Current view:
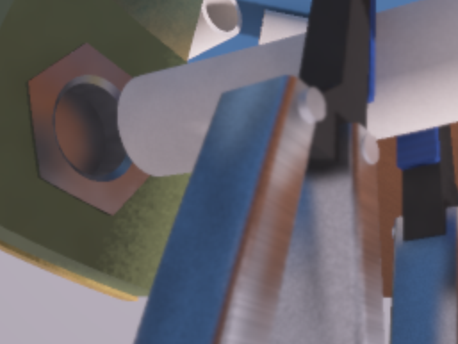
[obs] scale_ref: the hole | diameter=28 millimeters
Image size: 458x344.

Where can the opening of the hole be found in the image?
(97, 128)
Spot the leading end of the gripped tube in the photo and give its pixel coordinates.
(152, 125)
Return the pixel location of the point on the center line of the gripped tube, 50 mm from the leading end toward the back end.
(330, 87)
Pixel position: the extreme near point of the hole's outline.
(60, 136)
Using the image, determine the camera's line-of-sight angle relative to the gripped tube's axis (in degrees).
50.4°
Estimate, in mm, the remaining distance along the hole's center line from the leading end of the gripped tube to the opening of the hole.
30 mm
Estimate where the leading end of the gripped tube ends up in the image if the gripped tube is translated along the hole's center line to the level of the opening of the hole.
(85, 141)
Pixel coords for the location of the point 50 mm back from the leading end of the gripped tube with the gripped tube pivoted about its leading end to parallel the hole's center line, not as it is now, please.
(316, 82)
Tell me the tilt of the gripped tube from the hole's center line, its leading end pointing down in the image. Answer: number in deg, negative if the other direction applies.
-2.2
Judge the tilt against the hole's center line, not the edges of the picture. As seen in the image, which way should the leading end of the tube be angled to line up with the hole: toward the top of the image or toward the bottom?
bottom
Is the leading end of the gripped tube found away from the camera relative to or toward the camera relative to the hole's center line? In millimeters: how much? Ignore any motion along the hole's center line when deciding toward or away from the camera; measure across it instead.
toward, 6 mm
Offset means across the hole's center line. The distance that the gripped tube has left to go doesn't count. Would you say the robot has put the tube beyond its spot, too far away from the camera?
No
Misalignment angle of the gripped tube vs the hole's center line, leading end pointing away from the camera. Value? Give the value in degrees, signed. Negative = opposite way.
-6.9
